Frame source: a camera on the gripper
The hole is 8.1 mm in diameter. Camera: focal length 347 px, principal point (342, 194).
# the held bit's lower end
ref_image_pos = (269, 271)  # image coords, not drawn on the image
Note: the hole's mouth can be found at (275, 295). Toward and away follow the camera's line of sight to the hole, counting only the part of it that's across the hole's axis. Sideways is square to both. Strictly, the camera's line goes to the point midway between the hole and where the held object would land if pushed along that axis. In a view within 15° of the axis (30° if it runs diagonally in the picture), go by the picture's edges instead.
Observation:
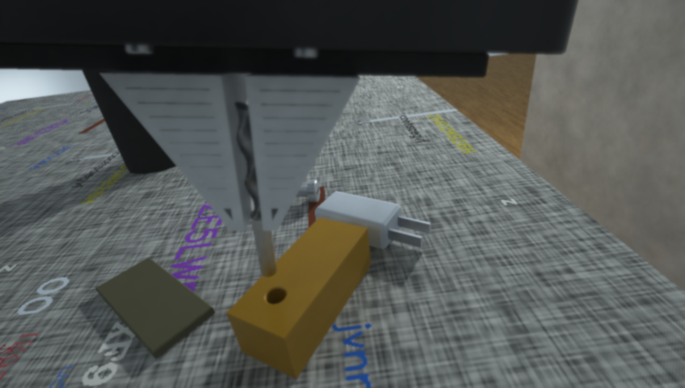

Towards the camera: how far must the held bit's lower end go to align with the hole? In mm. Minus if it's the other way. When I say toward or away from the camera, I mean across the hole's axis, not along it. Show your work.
Bottom at (269, 271), hole at (275, 295)
Gap along the axis ≈ 9.5 mm
Pushed straight in, it lands at (274, 289)
Its miss has a component of 6.0 px farther from the camera
Scale that way ≈ 1.79 px/mm
Offset = 6.0 / 1.79 = 3.4 mm
Answer: +3.4

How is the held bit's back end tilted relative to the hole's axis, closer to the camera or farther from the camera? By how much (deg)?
12 degrees closer

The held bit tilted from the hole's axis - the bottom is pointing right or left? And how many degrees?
4 degrees left

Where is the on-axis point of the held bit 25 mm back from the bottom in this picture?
(261, 224)

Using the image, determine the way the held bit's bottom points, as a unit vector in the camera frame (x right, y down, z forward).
[-0.04, 0.77, 0.64]

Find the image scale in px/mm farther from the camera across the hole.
1.8
